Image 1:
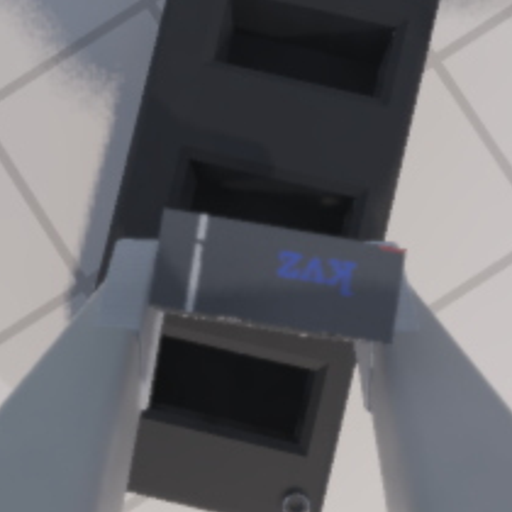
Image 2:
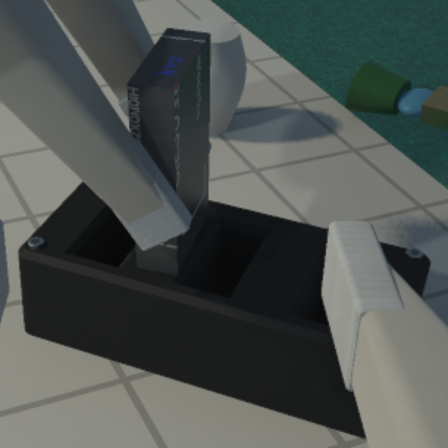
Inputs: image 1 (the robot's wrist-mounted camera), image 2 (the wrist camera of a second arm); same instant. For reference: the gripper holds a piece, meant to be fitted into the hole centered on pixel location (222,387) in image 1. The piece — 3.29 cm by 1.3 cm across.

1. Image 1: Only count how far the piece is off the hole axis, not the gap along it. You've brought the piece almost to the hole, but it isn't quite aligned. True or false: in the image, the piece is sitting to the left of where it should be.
False

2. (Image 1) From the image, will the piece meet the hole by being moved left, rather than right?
Yes

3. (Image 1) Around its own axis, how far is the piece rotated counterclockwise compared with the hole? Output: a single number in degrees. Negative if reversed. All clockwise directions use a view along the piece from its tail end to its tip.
4

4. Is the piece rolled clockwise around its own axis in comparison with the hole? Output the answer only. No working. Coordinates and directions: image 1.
No

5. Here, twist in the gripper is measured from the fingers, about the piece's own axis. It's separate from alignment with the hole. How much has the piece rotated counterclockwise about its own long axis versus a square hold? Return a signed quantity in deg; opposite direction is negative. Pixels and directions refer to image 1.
-9

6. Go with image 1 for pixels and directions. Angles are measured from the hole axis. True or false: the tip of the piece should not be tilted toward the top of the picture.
True

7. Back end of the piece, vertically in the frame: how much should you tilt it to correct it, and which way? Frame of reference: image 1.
2°, up

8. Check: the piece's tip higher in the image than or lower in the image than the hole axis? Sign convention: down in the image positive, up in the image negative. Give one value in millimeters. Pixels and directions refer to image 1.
-18.7

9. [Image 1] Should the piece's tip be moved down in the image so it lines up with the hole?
Yes
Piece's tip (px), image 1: (248, 293)
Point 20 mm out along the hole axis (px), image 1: (218, 390)
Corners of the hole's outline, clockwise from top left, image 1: (146, 329), (317, 370), (299, 445), (128, 404)
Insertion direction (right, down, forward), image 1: [0.01, 0.05, 1.00]
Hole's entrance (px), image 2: (119, 227)
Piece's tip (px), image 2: (173, 239)
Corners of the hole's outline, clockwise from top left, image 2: (120, 196), (162, 206), (117, 263), (73, 250)
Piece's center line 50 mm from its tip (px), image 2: (171, 98)
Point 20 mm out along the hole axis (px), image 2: (119, 174)
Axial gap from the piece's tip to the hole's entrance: 1.6 mm
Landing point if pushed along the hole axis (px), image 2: (173, 243)
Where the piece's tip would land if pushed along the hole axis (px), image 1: (248, 294)
